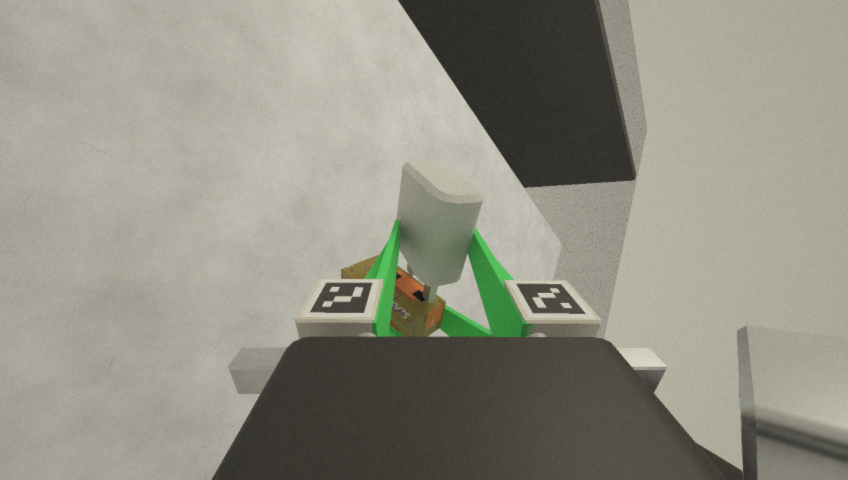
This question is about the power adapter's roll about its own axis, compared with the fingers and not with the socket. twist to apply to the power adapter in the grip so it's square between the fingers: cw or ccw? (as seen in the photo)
cw
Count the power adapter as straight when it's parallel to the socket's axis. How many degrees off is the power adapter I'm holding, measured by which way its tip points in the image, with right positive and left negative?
-3°
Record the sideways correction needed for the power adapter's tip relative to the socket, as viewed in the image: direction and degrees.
Right, 3°
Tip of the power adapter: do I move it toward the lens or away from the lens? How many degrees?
Toward the lens, 2°
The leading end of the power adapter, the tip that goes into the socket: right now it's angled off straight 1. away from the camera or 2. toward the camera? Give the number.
1
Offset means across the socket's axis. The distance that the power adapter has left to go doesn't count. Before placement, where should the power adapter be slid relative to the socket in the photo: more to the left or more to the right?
It should be slid more to the left.
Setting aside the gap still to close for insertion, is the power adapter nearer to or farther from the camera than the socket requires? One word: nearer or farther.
nearer
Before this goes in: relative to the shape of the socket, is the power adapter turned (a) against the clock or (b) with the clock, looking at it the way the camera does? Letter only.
b
